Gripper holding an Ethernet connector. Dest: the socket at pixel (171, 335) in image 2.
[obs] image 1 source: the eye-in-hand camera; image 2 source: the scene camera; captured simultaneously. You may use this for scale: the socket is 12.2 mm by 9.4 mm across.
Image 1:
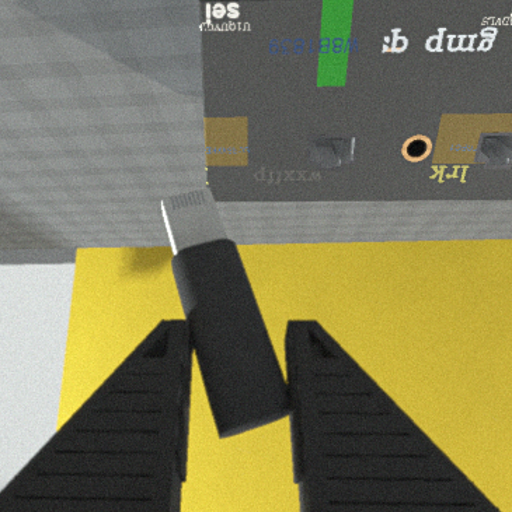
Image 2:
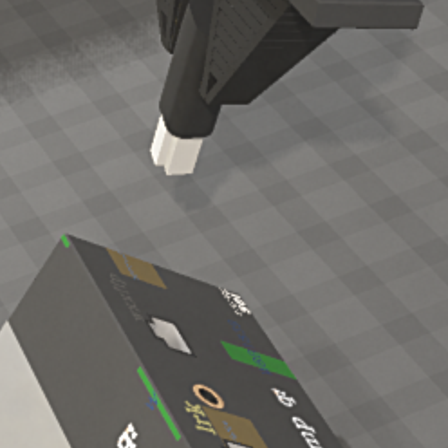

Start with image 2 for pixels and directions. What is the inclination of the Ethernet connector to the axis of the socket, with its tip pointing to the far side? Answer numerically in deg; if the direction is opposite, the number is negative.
32
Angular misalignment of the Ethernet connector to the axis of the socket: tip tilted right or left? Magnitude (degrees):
Right, 10 degrees
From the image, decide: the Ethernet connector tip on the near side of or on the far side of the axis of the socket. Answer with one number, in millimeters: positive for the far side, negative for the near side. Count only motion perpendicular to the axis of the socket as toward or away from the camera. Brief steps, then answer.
Image 2: tip at (173, 157), socket at (171, 335)
Image 1: tip at (185, 199), socket at (332, 149)
Let g be the gap along the axis, d the offset away from image 2's camera, and s the offset to the right in image 2
s ≈ -24.1 mm
In image 2 it looks 37.4 mm out along the axis: 0.93 g + 0.36 d + 0.01 s = 37.4
In image 1 it looks -2.3 mm out along the axis: 0.45 g - 0.79 d - 0.41 s = -2.3
Solving: g = 28.3 mm, d = 31.5 mm
=> 31.5
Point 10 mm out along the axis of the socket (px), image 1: (338, 164)
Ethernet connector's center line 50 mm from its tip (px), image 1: (256, 421)
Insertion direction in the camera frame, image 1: [0.03, -0.47, 0.88]
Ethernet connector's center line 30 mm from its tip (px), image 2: (198, 75)
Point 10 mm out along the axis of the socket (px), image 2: (193, 303)
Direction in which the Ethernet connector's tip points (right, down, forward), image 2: [-0.19, 0.60, 0.78]
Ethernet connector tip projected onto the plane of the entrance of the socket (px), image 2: (115, 244)
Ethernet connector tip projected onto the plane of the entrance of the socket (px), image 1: (194, 150)
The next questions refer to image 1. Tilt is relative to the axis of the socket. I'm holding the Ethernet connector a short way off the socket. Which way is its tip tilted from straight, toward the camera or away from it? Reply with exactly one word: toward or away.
toward
